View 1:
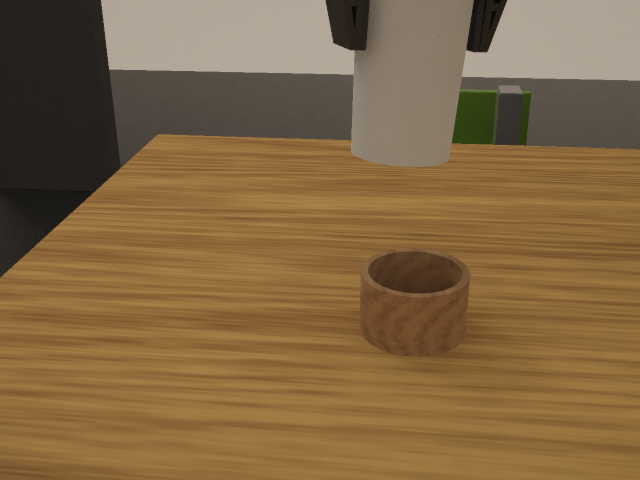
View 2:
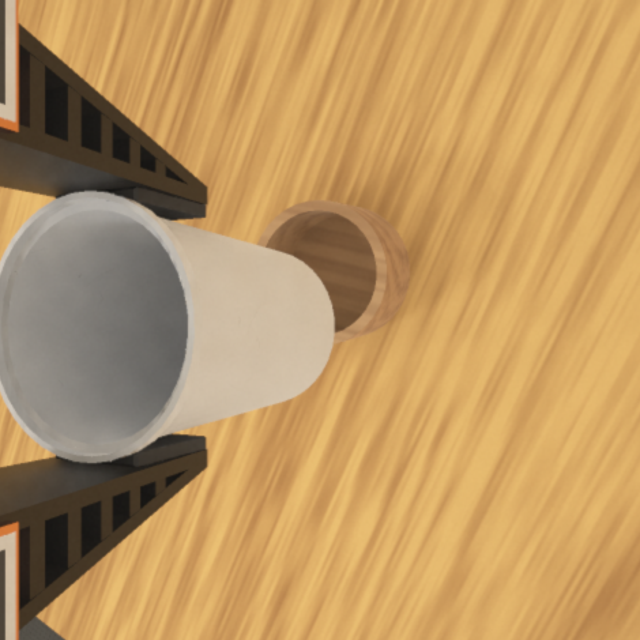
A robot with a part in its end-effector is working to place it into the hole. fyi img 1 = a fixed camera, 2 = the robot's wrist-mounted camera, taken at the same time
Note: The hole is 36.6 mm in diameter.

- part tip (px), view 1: [399, 153]
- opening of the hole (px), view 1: [415, 271]
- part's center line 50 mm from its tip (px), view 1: [414, 5]
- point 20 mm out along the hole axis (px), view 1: [417, 223]
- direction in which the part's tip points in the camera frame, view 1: [-0.06, 0.93, 0.35]
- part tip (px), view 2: [263, 327]
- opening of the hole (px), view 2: [316, 273]
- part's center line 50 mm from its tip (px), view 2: [116, 327]
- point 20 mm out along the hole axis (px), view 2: [288, 274]
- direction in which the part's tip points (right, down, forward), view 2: [0.47, 0.00, 0.88]
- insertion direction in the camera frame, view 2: [0.43, -0.08, 0.90]
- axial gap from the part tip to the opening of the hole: 51.4 mm
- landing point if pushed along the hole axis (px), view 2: [342, 312]
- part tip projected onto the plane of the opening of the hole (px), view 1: [395, 284]
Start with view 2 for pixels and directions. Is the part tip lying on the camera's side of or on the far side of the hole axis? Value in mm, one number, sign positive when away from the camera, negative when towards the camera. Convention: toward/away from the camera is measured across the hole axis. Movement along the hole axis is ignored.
-6.8
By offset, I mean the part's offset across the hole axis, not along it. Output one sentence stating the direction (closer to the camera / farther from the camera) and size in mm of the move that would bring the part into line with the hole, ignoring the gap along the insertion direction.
Move it 6.8 mm farther from the camera.
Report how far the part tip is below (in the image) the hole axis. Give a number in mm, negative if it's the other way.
12.0
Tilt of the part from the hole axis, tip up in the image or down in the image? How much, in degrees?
down, 5°
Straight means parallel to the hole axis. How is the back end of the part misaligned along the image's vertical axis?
Tilted up
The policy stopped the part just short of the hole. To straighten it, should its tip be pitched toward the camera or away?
Its tip should be pitched away from the camera.
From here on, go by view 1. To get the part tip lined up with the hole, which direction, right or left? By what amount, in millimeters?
right, 7.3 mm
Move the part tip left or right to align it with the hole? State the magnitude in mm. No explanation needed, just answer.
right, 7.3 mm
